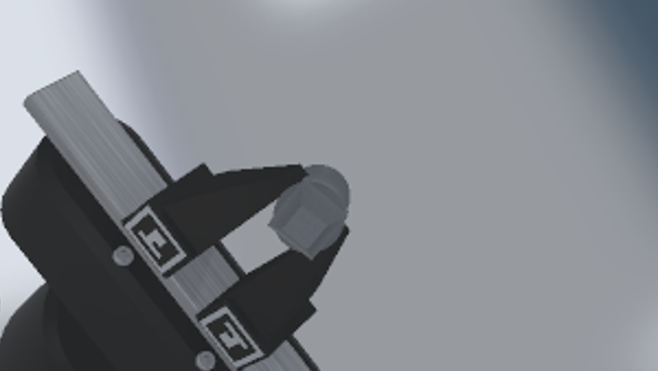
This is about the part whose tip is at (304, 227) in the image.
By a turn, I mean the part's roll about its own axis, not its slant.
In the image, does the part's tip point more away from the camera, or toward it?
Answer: toward
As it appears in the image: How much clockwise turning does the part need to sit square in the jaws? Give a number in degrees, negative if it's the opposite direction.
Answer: +14
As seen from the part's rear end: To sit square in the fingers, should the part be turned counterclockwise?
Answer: yes
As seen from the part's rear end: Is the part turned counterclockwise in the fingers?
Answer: no
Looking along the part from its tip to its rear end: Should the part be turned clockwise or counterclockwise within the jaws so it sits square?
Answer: clockwise
